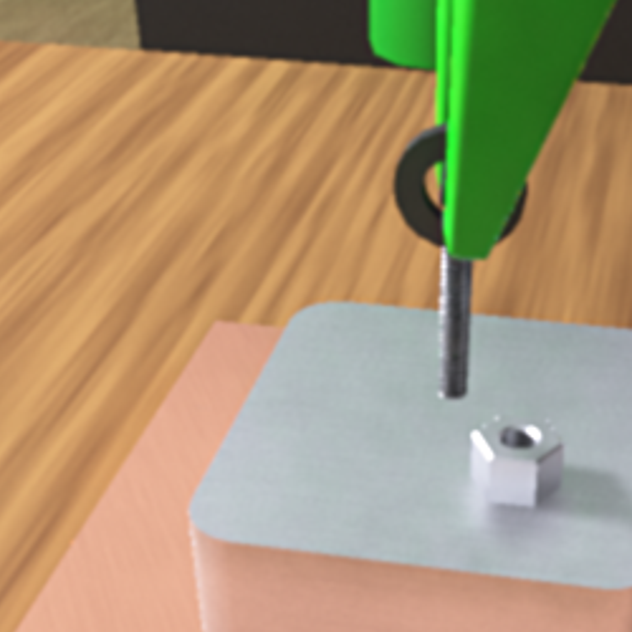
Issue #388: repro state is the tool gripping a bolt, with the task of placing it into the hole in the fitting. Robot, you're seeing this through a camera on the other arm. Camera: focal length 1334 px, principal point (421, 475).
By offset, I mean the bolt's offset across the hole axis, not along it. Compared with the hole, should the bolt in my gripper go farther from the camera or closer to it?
It should go farther from the camera.

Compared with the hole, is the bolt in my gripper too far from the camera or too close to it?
It's too close to the camera.

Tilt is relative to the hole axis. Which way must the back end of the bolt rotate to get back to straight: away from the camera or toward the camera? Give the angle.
Away from the camera, 5°

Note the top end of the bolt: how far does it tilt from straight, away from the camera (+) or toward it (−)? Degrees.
-5°

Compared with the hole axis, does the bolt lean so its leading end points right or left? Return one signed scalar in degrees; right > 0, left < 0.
-1

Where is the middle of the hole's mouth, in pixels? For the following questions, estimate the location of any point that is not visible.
(518, 437)

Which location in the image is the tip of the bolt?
(452, 392)

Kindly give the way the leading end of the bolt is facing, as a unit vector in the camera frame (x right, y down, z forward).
[-0.02, 0.75, 0.66]

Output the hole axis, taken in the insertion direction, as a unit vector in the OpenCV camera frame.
[-0.01, 0.81, 0.58]

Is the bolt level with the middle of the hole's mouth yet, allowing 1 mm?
No

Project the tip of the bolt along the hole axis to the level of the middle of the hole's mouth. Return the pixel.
(451, 440)

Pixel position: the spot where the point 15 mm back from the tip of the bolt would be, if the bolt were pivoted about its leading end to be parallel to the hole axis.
(455, 291)
